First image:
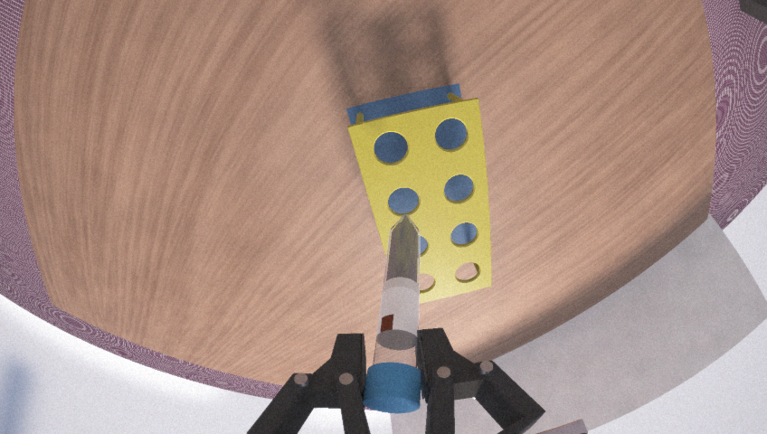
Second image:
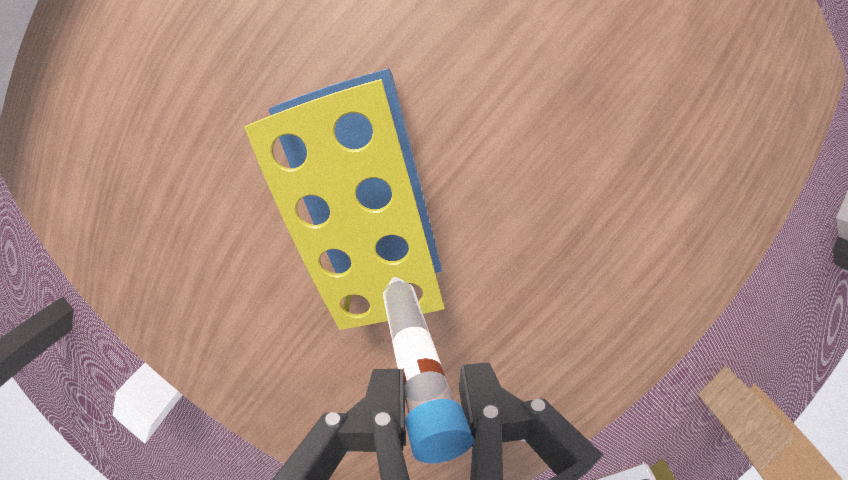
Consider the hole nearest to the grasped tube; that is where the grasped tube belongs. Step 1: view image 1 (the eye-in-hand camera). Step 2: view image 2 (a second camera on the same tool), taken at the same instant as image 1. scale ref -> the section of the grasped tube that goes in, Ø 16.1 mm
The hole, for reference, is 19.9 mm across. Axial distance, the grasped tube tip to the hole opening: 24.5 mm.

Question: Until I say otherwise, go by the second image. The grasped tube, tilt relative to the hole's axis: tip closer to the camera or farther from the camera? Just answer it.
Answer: Farther
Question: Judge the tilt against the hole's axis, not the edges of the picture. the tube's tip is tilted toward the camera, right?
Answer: no
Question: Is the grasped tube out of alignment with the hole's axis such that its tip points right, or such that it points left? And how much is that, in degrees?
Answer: Left, 8°
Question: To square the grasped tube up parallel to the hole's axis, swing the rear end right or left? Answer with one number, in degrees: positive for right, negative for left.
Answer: -8
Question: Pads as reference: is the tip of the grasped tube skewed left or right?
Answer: Left
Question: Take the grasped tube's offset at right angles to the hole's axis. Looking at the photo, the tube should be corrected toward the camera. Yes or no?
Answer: Yes
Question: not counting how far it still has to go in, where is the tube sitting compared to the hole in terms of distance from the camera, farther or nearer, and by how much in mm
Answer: farther, 4 mm
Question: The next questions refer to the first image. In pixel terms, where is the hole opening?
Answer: (403,202)
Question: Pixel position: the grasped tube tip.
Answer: (405,217)
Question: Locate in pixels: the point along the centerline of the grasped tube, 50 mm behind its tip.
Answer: (401,286)
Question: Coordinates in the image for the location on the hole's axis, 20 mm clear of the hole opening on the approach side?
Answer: (407,218)
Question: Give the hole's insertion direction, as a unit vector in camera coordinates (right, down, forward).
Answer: [-0.05, -0.53, 0.85]
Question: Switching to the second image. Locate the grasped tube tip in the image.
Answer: (395,280)
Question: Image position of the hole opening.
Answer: (392,250)
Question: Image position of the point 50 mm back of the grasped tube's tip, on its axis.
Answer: (411,339)
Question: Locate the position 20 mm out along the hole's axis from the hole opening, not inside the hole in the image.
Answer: (391,269)
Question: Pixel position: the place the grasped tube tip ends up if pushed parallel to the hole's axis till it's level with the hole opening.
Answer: (395,255)
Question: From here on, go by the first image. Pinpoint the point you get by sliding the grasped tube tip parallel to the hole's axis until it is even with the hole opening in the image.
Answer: (401,197)
